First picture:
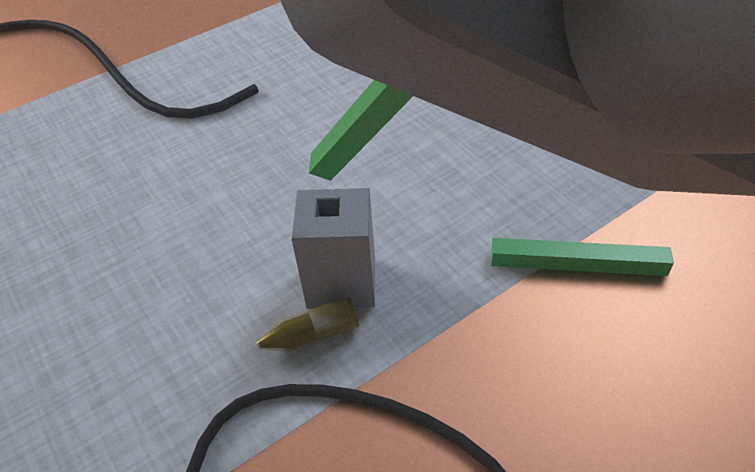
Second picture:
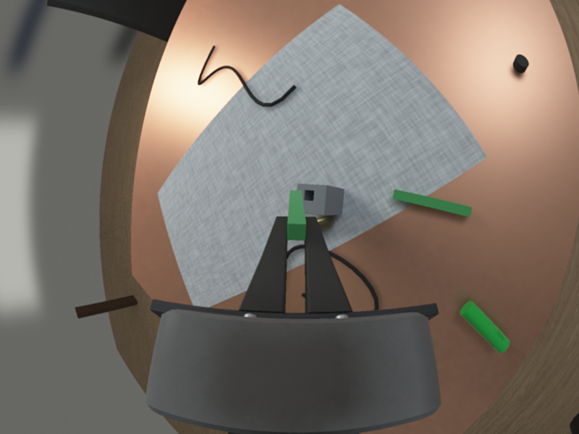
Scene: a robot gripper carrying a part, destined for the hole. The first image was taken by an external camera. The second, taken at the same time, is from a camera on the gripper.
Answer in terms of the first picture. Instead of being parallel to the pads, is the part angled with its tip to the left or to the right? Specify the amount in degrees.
0°
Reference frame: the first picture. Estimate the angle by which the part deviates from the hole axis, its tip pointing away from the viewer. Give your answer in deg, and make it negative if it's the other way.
21
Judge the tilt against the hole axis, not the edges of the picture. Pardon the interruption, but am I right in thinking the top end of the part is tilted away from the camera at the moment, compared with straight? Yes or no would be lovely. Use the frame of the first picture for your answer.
No
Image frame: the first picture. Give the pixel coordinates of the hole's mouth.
[327, 207]
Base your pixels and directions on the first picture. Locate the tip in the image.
[320, 167]
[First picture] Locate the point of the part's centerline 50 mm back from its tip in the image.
[385, 96]
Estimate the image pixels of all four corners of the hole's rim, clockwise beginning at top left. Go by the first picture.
[316, 199], [339, 198], [338, 215], [315, 216]
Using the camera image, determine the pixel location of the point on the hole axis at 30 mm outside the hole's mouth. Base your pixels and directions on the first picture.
[319, 152]
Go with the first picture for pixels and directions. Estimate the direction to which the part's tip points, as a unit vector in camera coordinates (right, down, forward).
[-0.48, 0.38, 0.79]
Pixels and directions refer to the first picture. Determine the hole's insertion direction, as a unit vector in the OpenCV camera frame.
[0.05, 0.65, 0.76]
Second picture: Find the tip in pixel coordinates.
[295, 195]
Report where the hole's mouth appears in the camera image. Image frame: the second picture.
[308, 195]
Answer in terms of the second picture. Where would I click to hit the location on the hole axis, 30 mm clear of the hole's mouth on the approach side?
[291, 194]
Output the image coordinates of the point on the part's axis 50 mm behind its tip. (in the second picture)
[296, 214]
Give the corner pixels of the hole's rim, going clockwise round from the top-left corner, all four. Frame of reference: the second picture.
[304, 190], [314, 190], [313, 201], [304, 200]
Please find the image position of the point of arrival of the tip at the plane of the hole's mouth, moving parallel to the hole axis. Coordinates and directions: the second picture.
[308, 196]
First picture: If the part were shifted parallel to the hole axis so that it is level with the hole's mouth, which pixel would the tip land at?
[326, 209]
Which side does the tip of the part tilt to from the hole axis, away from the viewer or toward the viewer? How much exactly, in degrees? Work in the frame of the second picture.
away, 33°
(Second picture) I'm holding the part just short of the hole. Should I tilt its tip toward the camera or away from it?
Toward the camera.
